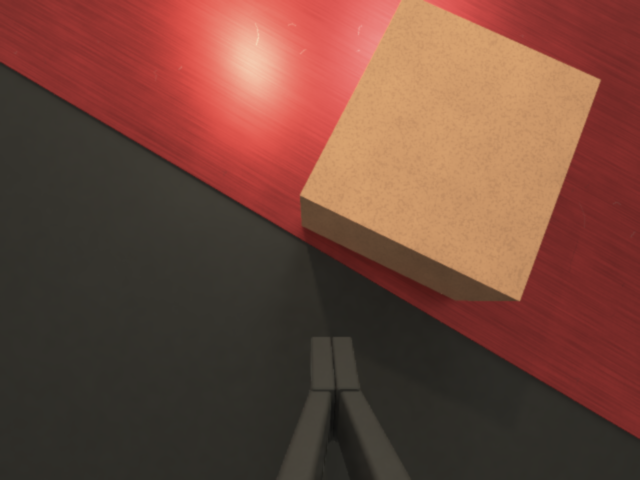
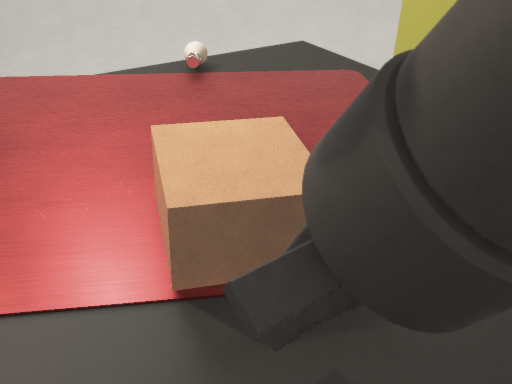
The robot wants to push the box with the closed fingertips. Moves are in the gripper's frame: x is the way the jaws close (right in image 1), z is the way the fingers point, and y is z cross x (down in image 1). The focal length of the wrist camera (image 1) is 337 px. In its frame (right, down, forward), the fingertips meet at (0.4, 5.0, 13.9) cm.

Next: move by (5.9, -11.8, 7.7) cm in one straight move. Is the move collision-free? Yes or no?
No

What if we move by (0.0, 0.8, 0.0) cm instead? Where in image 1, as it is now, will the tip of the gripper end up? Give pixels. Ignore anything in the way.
(329, 376)

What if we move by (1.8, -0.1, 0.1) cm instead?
(374, 358)

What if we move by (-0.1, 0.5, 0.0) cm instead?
(326, 371)

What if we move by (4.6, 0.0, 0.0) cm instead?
(439, 362)
